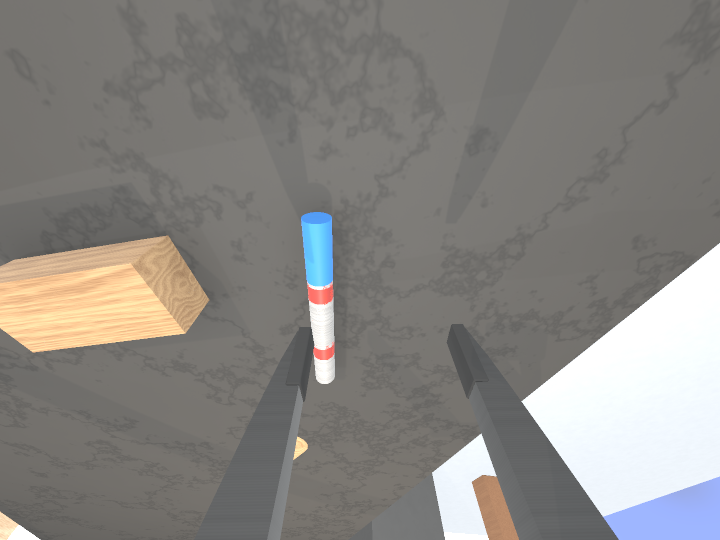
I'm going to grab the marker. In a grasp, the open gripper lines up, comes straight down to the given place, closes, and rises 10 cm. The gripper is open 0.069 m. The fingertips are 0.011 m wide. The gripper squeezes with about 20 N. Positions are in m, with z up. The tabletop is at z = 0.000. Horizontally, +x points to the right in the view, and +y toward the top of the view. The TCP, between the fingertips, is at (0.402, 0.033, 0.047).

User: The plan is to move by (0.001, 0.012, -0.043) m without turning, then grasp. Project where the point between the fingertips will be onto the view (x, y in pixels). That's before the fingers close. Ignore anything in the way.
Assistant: (377, 268)

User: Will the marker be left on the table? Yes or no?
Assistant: Yes

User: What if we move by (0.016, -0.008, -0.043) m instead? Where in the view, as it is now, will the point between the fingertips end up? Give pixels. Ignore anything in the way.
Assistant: (398, 293)

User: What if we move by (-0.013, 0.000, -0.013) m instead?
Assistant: (355, 317)
